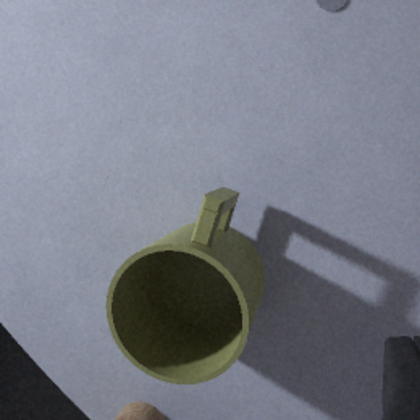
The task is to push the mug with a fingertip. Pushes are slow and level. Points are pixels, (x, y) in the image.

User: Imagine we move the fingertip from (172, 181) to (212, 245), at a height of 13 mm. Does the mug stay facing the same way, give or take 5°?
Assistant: No
